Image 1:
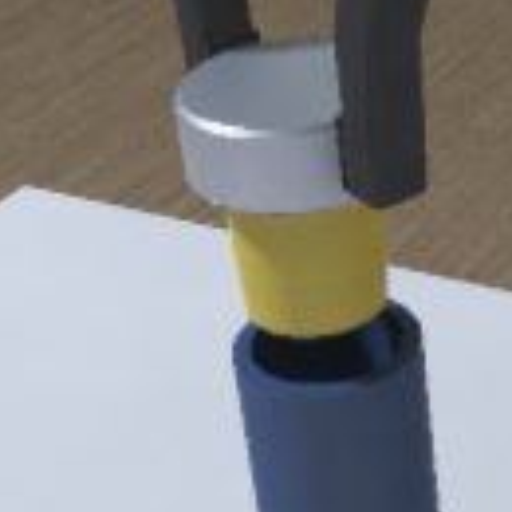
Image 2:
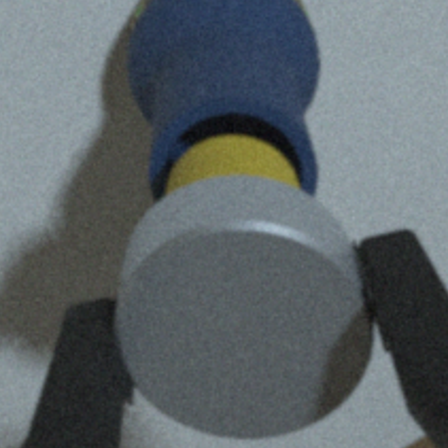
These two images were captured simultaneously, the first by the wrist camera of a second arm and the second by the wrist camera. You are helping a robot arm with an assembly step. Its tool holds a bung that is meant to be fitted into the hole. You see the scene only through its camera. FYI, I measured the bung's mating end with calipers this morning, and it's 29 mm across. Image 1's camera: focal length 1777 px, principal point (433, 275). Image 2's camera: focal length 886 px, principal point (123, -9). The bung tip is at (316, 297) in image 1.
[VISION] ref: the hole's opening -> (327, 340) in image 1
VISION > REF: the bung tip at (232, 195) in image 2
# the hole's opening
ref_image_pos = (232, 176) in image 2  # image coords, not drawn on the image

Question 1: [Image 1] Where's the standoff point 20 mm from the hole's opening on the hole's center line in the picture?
(315, 249)

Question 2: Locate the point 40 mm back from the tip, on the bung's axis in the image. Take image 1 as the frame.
(292, 102)

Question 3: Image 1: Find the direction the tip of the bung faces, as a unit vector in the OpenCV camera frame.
[0.07, 0.86, 0.51]

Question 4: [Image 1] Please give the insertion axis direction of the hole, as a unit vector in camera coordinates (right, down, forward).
[0.08, 0.86, 0.51]

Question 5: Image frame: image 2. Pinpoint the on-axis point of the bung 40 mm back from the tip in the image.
(242, 321)

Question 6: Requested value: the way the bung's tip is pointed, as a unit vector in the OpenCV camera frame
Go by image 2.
[0.08, -0.29, 0.95]

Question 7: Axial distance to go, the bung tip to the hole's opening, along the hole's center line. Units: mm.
10.1 mm

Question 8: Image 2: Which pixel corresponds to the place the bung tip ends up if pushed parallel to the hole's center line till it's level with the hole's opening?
(230, 171)

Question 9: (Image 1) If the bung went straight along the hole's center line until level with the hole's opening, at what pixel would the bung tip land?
(323, 343)

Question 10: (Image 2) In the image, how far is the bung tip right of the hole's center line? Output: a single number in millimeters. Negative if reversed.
-0.4

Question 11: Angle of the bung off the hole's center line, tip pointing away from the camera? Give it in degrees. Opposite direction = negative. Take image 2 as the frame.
-0.3

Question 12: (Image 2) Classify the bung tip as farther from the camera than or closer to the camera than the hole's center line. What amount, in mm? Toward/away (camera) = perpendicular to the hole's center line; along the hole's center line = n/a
closer, 1.0 mm

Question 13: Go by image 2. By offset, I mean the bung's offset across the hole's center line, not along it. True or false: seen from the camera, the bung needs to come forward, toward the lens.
False
